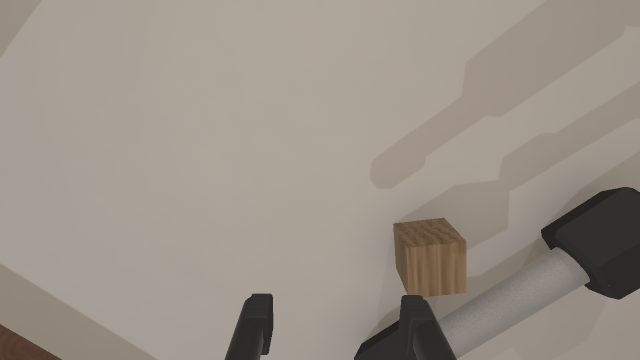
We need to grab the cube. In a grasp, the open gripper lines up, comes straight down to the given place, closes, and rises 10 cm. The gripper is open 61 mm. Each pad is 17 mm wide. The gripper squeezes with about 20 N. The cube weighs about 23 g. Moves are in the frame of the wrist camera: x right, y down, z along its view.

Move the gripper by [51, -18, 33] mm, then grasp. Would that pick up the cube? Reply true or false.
true
